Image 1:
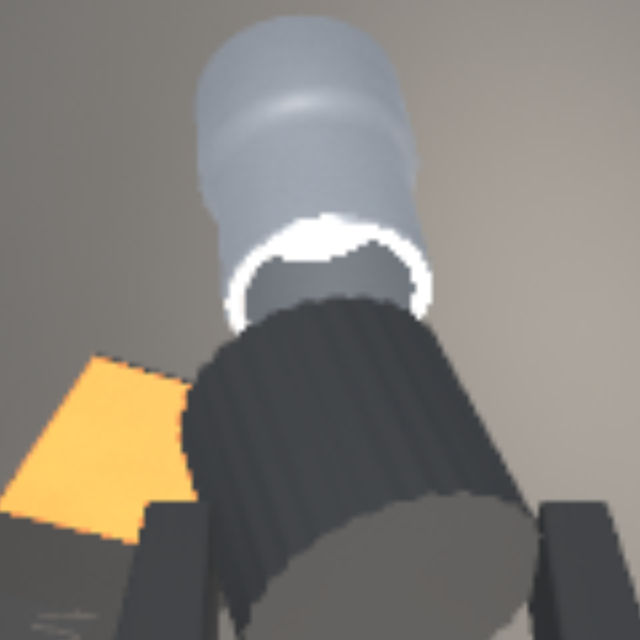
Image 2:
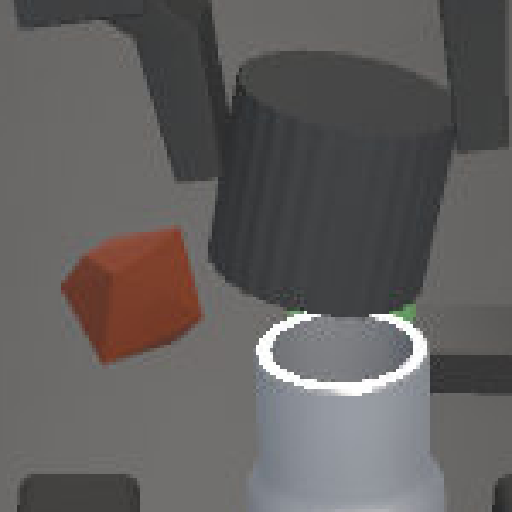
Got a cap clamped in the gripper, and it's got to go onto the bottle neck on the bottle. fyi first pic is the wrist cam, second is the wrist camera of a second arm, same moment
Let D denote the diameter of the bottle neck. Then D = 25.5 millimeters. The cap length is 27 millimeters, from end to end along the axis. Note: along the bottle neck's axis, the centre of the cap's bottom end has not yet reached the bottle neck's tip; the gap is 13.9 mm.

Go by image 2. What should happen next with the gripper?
Tilt the cap's tail end 11.5° left, pivoting on its leading end. Shift the cap 3.5 mm right and 1.3 mm to the far side. Then slide it straight on.
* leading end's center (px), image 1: [313, 400]
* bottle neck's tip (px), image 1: [329, 298]
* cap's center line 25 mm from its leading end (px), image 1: [391, 587]
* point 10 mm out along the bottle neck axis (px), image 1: [339, 361]
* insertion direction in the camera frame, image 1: [-0.11, -0.60, 0.80]
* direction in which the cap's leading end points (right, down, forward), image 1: [-0.30, -0.54, 0.78]
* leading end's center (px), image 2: [315, 266]
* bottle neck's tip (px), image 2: [341, 347]
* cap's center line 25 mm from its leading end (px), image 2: [346, 103]
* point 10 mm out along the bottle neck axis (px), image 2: [340, 286]
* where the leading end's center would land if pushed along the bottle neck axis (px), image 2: [317, 352]
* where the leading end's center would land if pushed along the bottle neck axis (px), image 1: [301, 310]
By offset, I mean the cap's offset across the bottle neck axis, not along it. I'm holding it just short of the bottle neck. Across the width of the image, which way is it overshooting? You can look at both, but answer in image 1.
To the left.
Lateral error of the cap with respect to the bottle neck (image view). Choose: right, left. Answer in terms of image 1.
Left
